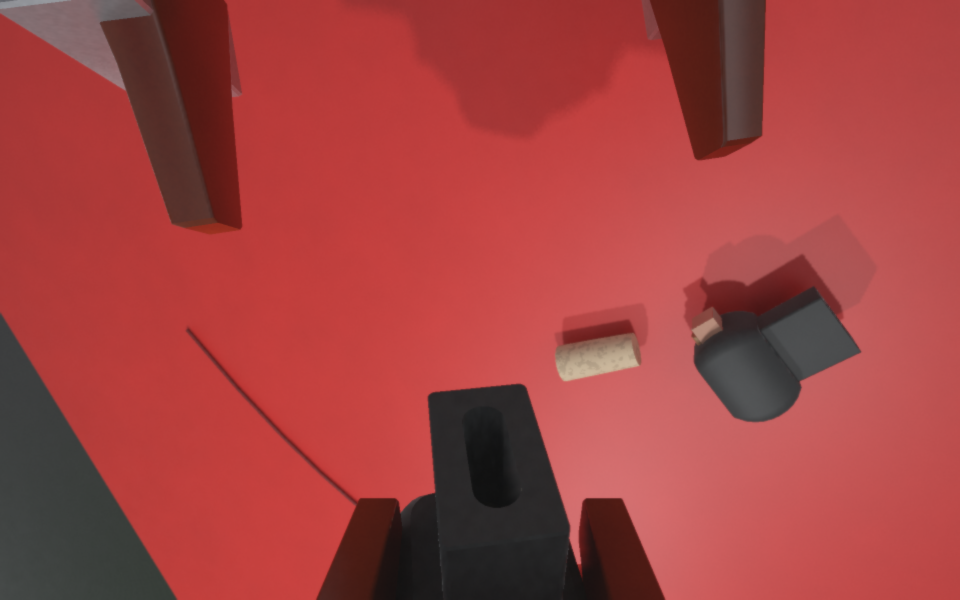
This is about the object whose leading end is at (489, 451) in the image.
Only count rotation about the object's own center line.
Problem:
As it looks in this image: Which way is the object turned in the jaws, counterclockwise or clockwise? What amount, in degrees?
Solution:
9° counterclockwise

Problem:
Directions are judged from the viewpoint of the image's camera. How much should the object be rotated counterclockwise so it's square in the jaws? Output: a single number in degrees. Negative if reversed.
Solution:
-9
